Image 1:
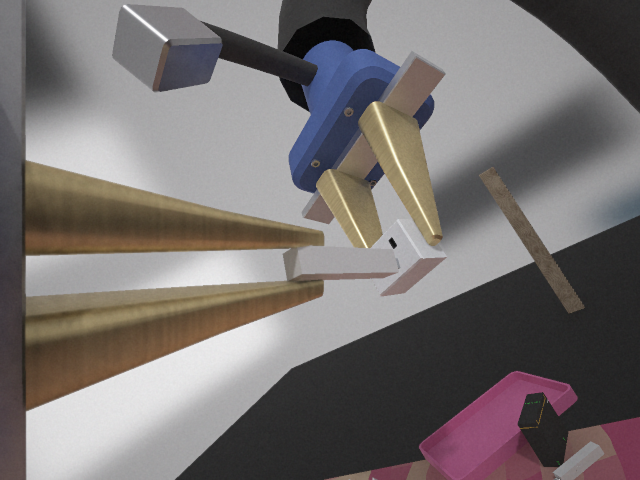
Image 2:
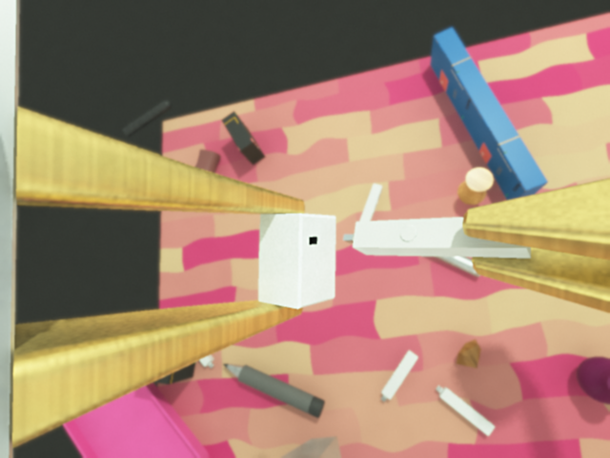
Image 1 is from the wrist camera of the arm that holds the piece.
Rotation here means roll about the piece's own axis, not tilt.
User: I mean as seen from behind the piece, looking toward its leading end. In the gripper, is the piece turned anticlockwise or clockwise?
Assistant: Anticlockwise
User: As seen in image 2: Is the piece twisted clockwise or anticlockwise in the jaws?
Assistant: Anticlockwise
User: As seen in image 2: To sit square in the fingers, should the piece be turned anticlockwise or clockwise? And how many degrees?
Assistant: Clockwise, 22°
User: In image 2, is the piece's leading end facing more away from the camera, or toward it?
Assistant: Away
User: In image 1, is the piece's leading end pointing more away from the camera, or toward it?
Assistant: Away
